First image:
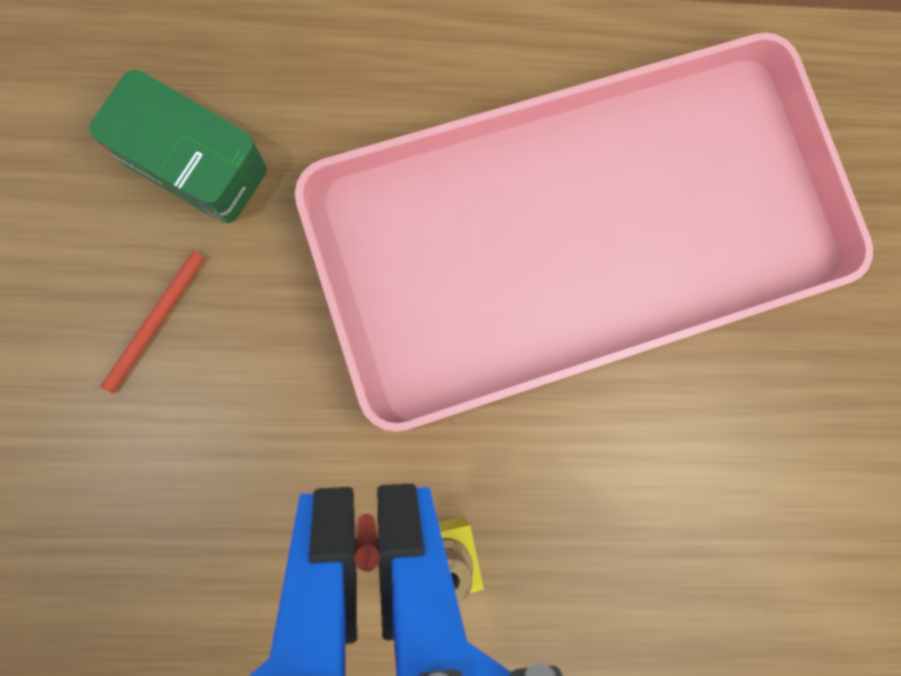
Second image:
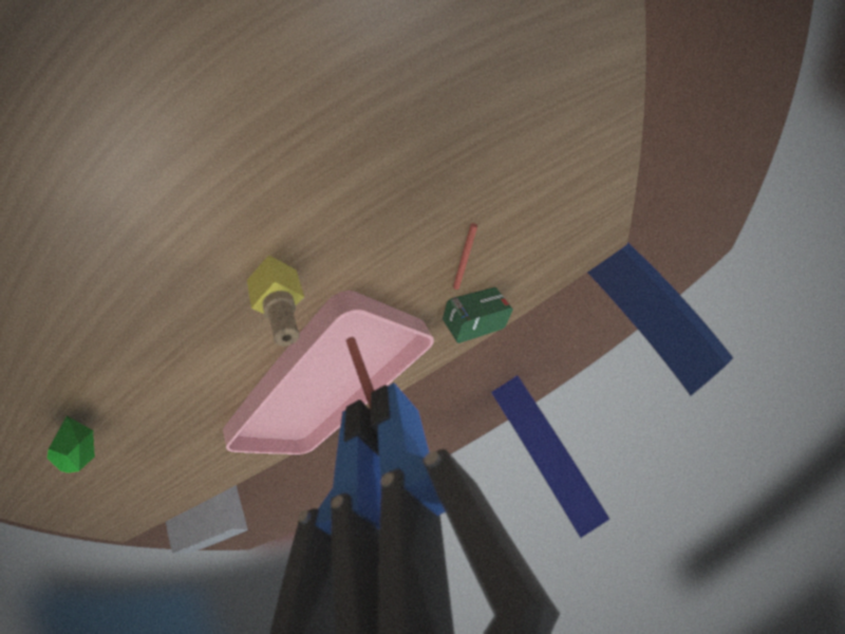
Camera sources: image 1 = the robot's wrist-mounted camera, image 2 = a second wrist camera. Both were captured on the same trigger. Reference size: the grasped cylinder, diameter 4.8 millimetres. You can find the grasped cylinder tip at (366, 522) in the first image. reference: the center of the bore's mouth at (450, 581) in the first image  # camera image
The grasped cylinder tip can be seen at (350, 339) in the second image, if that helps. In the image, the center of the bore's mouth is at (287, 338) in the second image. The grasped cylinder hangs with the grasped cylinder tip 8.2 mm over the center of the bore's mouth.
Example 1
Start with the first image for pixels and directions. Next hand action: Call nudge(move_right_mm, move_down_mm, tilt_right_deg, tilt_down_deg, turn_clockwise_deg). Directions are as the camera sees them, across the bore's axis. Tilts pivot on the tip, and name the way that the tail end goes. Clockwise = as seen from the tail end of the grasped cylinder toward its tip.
nudge(23.0, 17.2, -3, 1, 0)
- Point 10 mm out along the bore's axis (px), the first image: (453, 590)
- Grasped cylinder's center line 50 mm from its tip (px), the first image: (367, 554)
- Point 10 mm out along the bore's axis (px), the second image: (291, 354)
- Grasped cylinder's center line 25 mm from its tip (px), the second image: (366, 385)
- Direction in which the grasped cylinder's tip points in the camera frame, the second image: [-0.38, -0.75, 0.54]
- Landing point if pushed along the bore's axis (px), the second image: (345, 327)
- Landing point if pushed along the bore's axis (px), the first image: (367, 518)
